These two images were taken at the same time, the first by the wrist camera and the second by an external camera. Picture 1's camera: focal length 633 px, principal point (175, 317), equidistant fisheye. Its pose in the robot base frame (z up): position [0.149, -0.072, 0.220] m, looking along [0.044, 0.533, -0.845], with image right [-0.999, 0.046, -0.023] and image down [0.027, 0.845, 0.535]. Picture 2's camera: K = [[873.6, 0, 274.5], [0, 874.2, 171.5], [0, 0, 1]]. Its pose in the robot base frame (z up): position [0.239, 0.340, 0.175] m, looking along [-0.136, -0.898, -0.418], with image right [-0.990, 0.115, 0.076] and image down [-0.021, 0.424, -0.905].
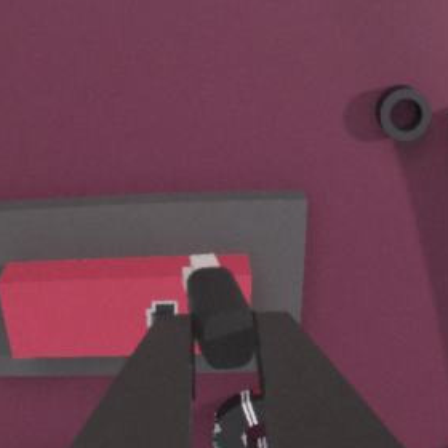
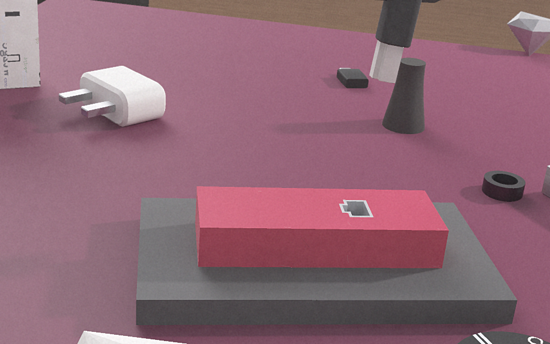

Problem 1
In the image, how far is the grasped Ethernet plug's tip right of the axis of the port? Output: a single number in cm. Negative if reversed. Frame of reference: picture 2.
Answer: 0.33

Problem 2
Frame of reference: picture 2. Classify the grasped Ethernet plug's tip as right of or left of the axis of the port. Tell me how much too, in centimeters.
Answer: right, 0.33 cm

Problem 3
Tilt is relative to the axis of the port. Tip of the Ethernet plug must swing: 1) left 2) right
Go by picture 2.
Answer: 2

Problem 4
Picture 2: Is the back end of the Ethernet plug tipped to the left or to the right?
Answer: right

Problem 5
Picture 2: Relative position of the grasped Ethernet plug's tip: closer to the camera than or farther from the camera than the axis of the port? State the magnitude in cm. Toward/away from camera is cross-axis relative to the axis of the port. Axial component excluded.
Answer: farther, 4.09 cm

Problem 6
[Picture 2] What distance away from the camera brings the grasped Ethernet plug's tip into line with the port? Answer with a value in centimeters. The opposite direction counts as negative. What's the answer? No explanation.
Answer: -4.09

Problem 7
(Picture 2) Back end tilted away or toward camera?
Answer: away

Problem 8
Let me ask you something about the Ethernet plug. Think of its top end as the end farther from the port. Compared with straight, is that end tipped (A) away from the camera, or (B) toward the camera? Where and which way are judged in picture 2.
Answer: A

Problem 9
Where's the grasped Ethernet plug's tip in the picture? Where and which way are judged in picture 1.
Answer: (202, 274)

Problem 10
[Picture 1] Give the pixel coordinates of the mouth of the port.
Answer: (165, 317)

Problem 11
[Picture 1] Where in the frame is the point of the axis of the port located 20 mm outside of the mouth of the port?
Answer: (163, 349)

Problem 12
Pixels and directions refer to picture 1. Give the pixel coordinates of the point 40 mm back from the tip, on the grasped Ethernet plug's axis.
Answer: (228, 339)

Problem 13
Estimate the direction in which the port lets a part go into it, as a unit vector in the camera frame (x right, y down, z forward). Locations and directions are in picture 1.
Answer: [0.02, -0.53, 0.84]

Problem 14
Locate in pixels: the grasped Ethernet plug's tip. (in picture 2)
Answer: (383, 79)

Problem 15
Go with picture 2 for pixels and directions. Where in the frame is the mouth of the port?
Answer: (357, 208)

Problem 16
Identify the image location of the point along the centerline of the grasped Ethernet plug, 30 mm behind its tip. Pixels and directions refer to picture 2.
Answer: (401, 5)

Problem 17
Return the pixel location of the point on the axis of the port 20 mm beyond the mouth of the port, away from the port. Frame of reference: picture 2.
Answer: (364, 160)

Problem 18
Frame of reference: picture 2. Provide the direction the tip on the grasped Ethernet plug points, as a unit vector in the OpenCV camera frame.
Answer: [-0.20, 0.94, 0.29]

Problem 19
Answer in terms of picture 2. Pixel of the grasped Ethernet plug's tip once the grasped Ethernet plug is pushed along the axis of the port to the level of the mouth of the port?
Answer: (371, 166)

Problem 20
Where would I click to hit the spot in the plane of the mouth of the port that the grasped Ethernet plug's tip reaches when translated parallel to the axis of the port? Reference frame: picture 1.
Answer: (200, 218)
